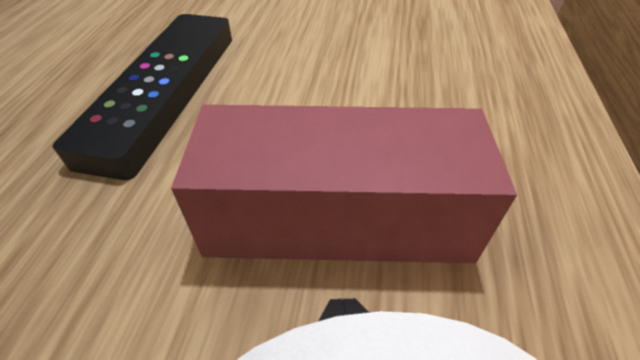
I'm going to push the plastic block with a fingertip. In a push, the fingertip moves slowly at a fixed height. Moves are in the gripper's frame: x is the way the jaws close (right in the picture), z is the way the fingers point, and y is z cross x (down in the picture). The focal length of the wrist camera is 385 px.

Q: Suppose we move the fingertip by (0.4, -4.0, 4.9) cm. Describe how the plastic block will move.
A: It slides along with almost no turn.

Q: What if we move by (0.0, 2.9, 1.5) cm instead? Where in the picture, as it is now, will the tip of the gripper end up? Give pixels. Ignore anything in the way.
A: (340, 351)

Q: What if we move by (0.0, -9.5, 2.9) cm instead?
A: (334, 50)

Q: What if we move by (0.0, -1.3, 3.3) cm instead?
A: (336, 242)

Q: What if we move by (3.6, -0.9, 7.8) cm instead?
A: (394, 222)

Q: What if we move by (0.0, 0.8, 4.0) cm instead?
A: (336, 280)
